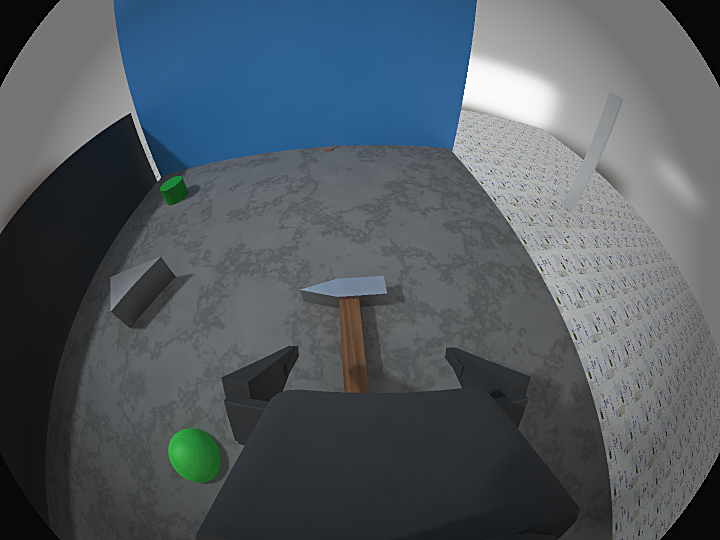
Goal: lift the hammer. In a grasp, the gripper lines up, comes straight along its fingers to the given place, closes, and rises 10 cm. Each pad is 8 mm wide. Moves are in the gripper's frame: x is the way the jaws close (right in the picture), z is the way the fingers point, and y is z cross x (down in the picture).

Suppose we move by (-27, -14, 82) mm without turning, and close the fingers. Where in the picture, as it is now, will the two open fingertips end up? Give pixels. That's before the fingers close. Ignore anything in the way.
(291, 303) and (394, 306)

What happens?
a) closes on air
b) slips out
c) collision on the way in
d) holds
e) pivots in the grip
d

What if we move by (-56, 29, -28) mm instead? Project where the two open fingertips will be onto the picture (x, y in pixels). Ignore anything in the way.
(218, 394) and (368, 411)

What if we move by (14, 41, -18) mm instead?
(316, 414) and (462, 410)

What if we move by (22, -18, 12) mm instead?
(330, 324) and (469, 323)

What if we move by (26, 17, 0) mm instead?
(335, 374) and (473, 370)
